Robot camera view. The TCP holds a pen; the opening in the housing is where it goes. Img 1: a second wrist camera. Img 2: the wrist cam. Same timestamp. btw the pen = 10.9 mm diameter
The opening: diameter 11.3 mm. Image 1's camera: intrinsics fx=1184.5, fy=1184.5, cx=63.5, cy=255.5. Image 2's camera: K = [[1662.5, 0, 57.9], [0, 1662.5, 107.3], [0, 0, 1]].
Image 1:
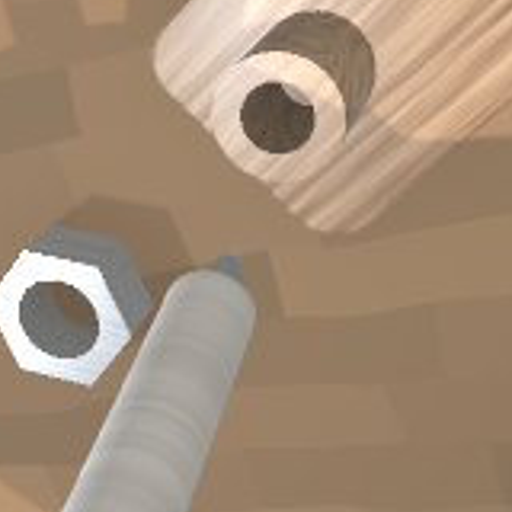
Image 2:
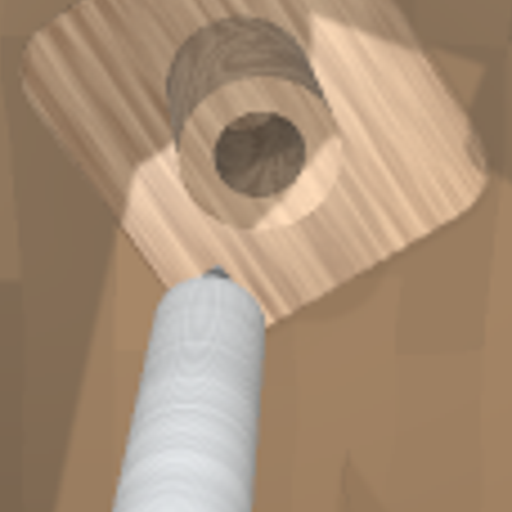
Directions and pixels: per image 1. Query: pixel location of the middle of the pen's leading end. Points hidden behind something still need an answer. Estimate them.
(234, 251)
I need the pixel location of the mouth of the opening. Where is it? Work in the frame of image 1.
(277, 118)
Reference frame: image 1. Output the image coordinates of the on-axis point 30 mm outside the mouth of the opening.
(221, 189)
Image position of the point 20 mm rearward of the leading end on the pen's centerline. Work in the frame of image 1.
(196, 343)
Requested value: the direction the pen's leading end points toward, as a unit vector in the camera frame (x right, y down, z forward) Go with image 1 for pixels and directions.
[0.33, -0.52, 0.79]
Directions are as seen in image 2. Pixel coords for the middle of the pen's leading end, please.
(218, 269)
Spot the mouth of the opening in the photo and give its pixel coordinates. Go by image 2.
(259, 154)
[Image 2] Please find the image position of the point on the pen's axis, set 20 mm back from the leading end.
(204, 361)
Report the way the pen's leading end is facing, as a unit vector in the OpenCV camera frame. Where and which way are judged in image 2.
[0.15, -0.33, 0.93]
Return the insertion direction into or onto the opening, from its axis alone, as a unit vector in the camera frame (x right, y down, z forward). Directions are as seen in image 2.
[0.01, -0.33, 0.94]
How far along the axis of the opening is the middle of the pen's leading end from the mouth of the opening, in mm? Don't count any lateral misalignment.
32 mm
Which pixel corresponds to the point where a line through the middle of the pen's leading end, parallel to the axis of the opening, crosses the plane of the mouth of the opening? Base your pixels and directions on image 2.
(196, 158)
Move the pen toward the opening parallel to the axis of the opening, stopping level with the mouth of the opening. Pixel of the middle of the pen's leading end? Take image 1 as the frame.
(292, 166)
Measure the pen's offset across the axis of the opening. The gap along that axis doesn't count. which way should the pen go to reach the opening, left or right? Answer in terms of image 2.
right
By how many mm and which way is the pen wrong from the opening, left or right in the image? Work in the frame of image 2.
8 mm left
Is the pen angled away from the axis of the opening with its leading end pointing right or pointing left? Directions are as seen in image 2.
right
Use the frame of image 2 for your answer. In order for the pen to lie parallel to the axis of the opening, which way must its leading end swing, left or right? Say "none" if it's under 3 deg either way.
left
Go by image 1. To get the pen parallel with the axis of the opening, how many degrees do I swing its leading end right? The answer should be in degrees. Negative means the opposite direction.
+3
